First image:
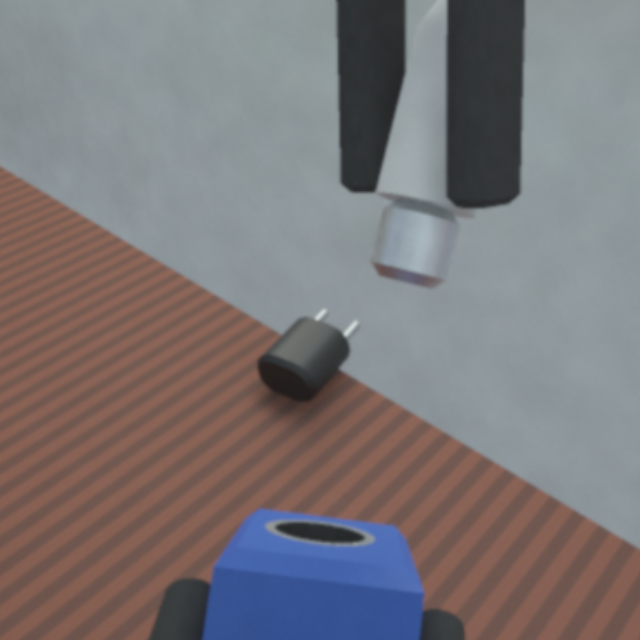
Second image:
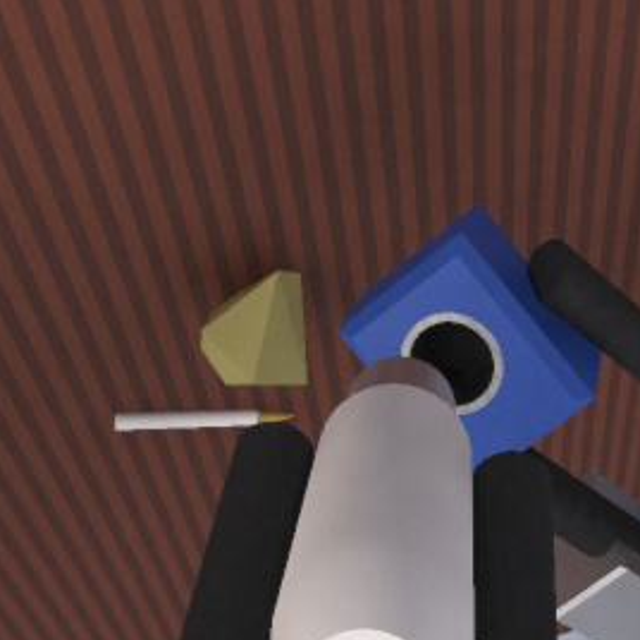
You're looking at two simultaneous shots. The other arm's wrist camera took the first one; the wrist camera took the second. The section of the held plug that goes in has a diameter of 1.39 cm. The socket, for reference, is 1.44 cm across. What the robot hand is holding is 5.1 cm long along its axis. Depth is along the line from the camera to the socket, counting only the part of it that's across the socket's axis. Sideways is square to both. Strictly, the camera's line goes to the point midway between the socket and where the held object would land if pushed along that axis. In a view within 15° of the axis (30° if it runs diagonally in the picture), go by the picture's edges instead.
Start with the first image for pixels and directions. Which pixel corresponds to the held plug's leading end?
[405, 282]
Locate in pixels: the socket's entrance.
[320, 532]
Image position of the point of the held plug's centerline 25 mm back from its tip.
[440, 145]
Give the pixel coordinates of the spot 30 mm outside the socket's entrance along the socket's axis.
[344, 342]
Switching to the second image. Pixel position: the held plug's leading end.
[401, 401]
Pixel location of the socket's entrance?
[451, 363]
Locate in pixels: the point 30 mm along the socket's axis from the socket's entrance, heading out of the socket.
[412, 451]
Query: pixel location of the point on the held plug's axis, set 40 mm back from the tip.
[376, 605]
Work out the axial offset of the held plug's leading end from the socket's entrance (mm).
42 mm
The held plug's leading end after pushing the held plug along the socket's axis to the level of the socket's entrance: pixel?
[458, 289]
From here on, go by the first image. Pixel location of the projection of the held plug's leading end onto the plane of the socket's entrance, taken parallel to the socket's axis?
[375, 528]
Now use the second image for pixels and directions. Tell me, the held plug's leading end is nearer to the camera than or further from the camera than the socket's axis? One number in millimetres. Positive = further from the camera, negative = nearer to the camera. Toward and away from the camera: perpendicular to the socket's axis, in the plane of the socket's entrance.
-12
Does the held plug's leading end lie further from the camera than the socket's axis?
No
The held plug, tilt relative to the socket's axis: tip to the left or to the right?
Left
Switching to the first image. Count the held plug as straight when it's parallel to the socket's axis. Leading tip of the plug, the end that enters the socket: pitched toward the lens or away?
Away
